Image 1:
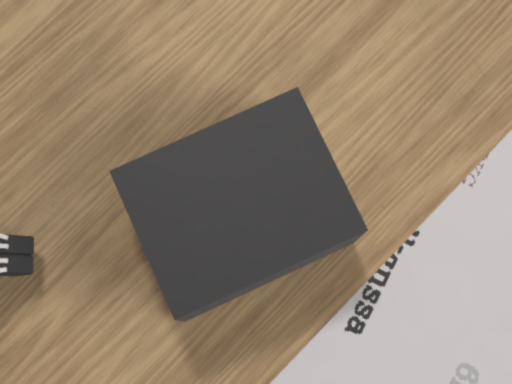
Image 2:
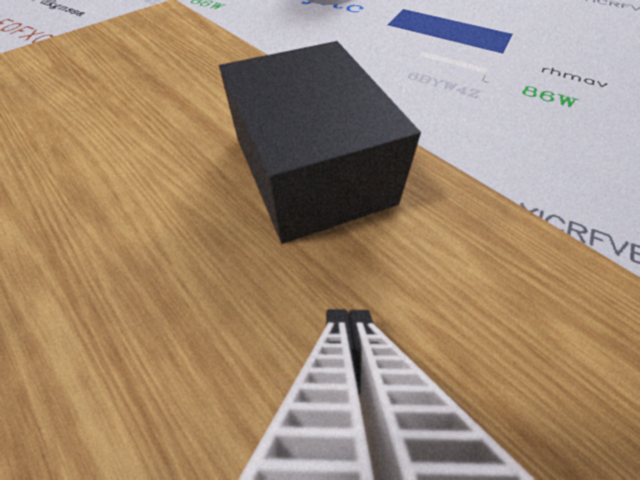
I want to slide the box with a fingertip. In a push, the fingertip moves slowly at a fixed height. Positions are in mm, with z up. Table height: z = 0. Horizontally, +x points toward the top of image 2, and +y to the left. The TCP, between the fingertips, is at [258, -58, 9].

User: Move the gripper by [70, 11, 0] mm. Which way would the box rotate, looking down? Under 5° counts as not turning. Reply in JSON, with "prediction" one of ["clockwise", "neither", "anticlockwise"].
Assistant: {"prediction": "neither"}
